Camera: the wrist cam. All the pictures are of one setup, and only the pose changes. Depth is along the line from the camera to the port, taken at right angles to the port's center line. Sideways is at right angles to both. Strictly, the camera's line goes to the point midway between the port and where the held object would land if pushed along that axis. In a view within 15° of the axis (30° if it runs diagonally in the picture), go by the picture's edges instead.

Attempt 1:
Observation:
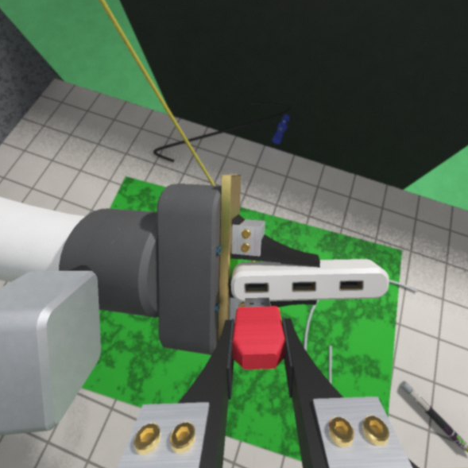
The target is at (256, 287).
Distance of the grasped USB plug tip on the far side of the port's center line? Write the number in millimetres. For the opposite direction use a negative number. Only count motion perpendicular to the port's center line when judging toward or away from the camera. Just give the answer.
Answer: 0.0

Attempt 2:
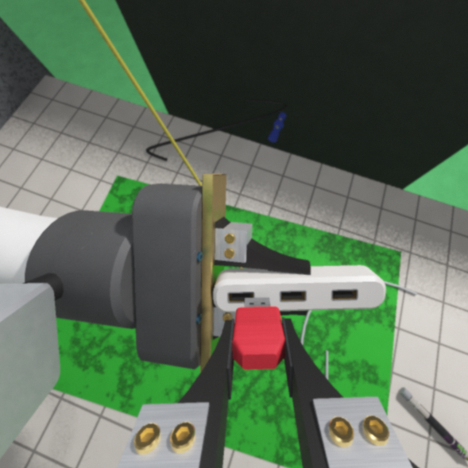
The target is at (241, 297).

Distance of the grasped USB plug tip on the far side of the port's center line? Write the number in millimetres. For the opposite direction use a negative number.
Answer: +0.3

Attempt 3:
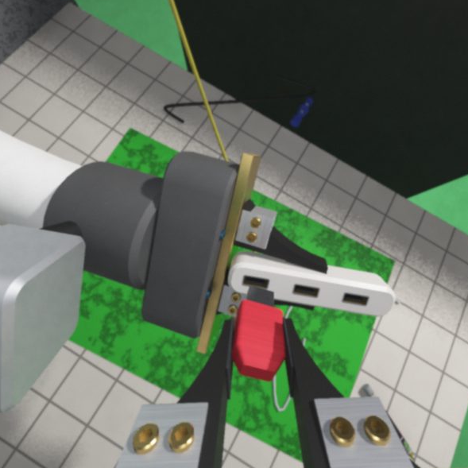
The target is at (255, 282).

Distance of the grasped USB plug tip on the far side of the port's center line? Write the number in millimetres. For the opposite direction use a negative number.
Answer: +1.1

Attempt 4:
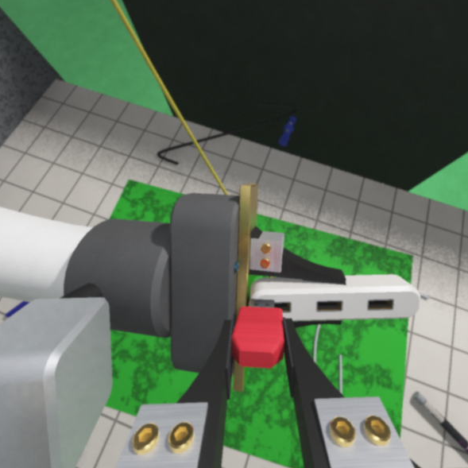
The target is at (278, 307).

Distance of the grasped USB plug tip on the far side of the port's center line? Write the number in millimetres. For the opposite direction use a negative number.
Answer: -5.1

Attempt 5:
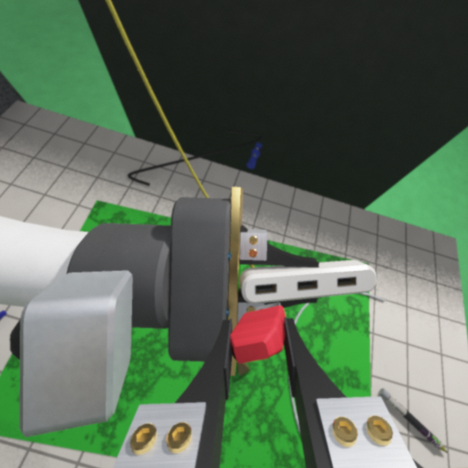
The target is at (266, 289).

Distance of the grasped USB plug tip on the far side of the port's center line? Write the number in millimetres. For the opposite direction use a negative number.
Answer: -1.9

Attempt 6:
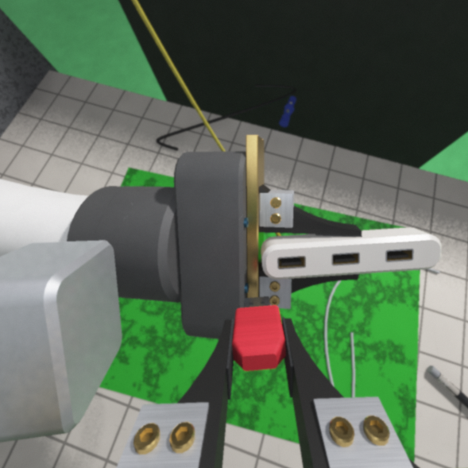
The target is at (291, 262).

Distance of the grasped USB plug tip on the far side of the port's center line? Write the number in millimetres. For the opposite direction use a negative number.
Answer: +15.7

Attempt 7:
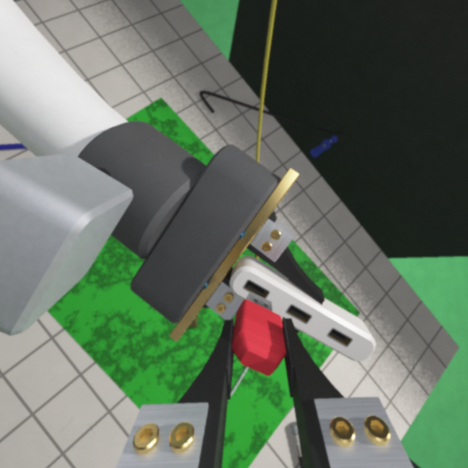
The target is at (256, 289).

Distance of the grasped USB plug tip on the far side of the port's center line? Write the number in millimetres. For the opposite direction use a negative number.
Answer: +1.4

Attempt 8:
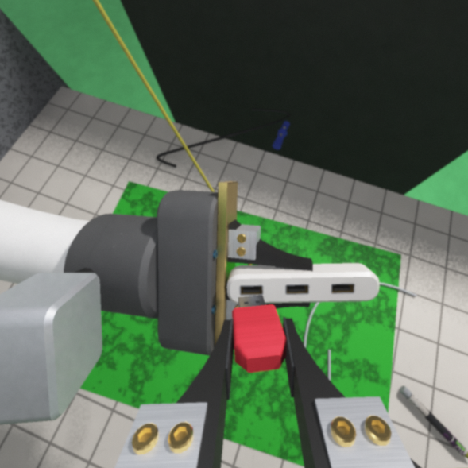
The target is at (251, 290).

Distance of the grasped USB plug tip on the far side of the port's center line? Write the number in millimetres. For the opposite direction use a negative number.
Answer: -4.9
